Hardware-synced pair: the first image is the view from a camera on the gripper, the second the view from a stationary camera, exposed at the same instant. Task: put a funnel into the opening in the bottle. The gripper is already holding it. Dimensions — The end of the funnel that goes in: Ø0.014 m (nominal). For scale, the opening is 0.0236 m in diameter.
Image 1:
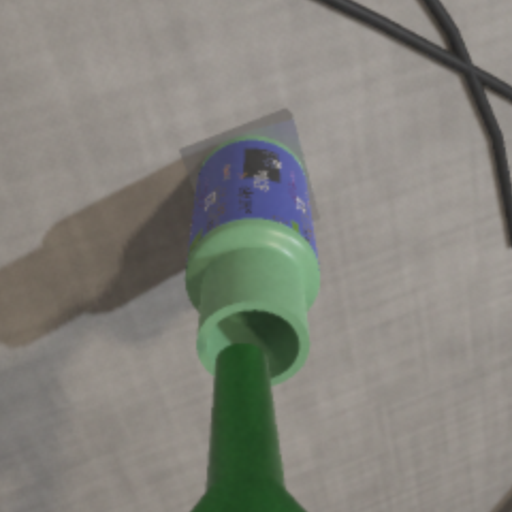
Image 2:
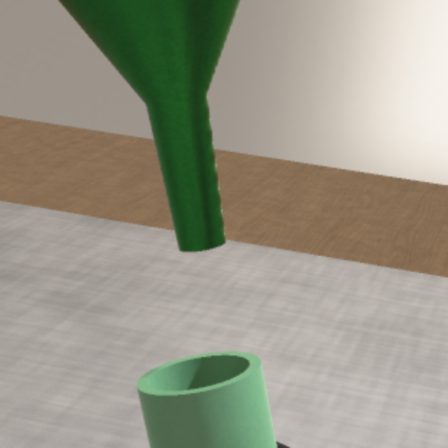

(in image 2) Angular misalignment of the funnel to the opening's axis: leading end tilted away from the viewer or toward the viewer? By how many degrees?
Away, 2°
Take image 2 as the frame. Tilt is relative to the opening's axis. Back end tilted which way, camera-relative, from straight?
Toward the camera.
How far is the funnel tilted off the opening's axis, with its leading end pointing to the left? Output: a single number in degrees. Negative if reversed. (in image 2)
1
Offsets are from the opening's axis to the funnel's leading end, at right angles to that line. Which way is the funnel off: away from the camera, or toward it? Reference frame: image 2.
away
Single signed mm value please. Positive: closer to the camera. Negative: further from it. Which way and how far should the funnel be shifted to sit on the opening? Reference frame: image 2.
15.9
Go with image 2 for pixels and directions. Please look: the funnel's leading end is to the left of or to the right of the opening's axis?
Right
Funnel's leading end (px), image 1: [241, 363]
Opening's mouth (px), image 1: [253, 346]
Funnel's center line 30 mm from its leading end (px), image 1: [245, 480]
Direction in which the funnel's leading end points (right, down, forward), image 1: [-0.04, -0.54, 0.84]
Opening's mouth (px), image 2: [198, 372]
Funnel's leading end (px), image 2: [202, 245]
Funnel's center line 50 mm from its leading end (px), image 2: [163, 23]
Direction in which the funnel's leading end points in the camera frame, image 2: [0.17, 0.92, 0.35]
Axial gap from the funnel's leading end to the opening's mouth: 0.0252 m
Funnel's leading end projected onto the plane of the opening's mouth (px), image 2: [222, 348]
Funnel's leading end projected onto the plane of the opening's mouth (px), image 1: [242, 292]
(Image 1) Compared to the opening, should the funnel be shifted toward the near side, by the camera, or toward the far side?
Toward the far side, 17.0 mm.
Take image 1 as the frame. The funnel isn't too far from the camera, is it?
No, it isn't.
